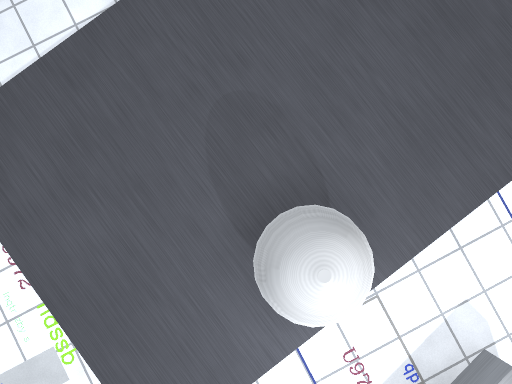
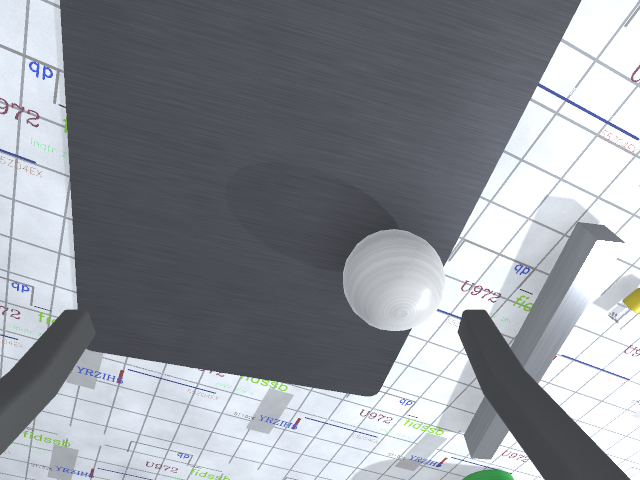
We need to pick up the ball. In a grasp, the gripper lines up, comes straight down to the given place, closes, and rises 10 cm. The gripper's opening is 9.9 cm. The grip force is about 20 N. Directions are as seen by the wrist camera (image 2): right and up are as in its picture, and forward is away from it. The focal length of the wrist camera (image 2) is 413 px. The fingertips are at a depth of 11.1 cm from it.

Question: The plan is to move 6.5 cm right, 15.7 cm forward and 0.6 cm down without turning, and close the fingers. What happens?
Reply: It's held firmly, and lifts cleanly.
